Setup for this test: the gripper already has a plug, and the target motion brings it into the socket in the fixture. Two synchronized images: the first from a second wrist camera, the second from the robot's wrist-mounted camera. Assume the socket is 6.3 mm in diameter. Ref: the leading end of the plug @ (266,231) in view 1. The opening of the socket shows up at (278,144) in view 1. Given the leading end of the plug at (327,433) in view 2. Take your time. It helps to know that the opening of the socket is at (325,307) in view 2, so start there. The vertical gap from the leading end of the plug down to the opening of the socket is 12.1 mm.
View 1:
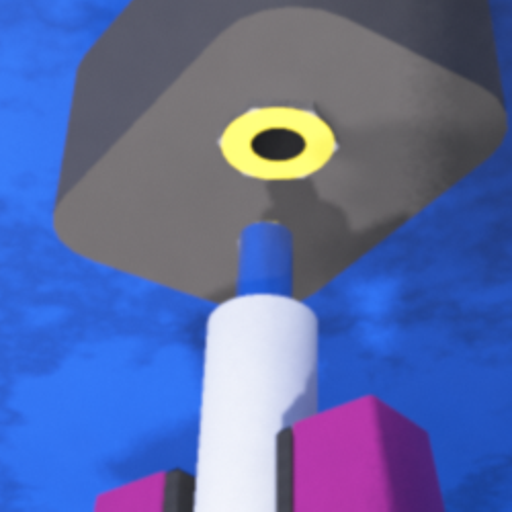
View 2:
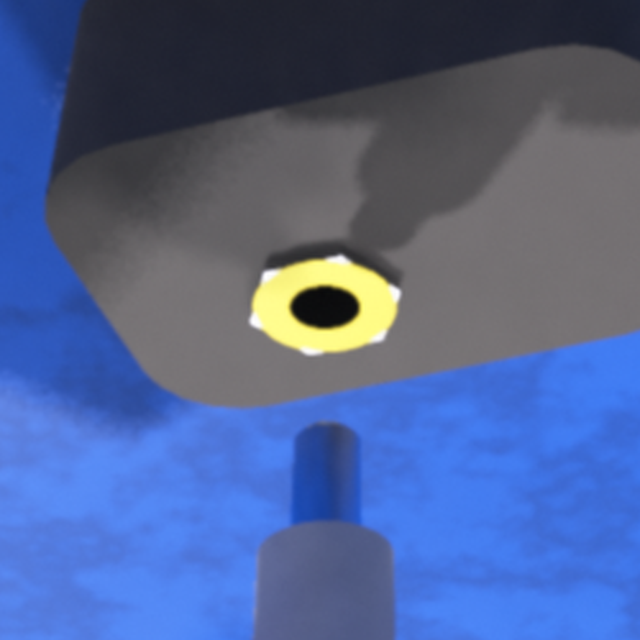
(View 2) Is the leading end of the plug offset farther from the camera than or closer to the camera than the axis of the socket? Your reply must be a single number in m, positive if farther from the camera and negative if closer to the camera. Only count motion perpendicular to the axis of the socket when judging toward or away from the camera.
0.0014

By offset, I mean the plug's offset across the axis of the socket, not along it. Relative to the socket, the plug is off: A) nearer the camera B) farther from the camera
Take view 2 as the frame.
B

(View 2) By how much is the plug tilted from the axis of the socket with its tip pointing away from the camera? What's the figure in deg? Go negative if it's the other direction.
-1.5

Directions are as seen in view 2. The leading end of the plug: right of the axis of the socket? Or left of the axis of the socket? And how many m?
Right, 0.0004 m
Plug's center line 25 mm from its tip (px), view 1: (258,464)
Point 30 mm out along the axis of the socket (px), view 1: (276,397)
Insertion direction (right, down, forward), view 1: [-0.06, -0.71, 0.70]
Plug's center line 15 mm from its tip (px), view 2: (325,604)
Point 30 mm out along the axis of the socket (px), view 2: (319,628)
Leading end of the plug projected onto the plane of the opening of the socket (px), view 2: (329,317)
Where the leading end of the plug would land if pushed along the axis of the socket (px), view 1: (268,139)

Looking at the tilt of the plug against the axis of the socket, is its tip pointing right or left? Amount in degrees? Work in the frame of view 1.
Right, 0.9°

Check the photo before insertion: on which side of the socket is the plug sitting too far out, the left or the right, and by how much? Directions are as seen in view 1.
The left, 1.1 mm

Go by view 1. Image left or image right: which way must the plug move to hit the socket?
Image right
